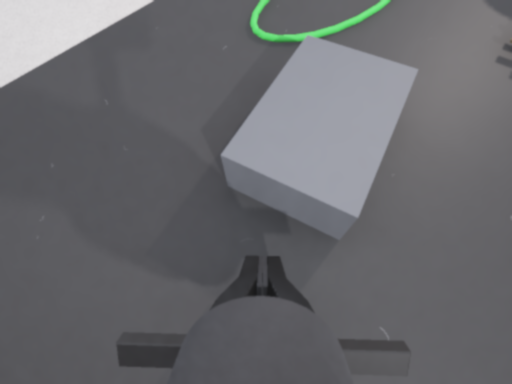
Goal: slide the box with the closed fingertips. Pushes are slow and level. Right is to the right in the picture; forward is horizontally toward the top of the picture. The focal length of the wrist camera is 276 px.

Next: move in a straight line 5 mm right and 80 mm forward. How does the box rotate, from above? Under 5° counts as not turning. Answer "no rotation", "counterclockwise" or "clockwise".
clockwise

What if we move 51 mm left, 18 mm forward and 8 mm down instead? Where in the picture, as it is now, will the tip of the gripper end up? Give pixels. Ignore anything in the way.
(183, 240)
